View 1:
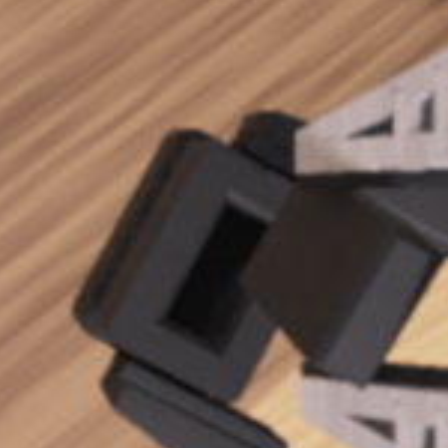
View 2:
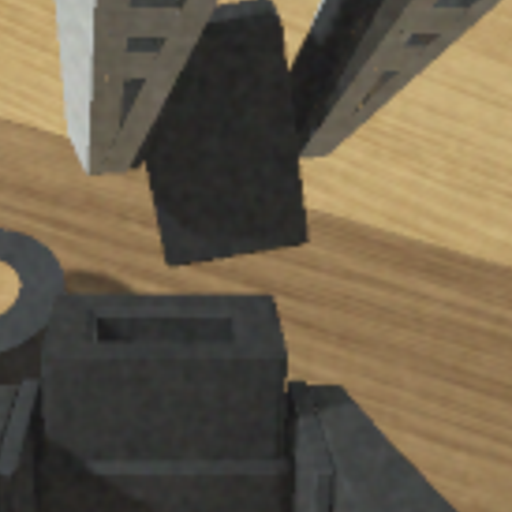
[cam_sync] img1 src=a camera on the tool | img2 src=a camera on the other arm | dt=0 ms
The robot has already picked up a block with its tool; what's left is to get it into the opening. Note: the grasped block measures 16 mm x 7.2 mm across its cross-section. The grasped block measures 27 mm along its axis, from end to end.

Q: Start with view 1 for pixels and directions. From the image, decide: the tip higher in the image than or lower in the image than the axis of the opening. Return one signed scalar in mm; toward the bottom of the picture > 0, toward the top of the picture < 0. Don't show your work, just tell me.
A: -6
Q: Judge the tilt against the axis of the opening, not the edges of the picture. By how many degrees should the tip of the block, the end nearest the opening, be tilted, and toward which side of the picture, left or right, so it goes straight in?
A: 3° to the right
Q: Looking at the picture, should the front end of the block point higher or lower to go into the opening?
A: lower
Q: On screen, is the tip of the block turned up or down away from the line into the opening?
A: up
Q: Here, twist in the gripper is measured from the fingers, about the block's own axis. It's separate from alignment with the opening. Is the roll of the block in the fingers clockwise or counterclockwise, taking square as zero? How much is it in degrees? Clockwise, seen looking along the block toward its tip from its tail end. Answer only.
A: clockwise, 27°
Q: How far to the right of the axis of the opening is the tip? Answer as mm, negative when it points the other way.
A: +6
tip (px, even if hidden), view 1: (296, 231)
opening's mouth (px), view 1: (224, 273)
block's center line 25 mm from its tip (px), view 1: (375, 306)
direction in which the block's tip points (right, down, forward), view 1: [-0.30, -0.32, 0.90]
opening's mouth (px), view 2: (164, 323)
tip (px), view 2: (235, 244)
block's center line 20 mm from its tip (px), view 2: (208, 79)
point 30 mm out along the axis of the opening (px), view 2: (164, 73)
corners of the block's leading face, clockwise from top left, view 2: (172, 243), (294, 222), (301, 245), (174, 267)
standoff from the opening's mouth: 11 mm
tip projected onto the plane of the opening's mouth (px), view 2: (233, 331)
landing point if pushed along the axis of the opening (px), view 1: (271, 225)
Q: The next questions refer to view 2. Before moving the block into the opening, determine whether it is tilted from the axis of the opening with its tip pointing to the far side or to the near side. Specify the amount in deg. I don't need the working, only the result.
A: far side, 9°
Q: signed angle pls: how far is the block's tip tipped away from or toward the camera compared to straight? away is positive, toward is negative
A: +9°
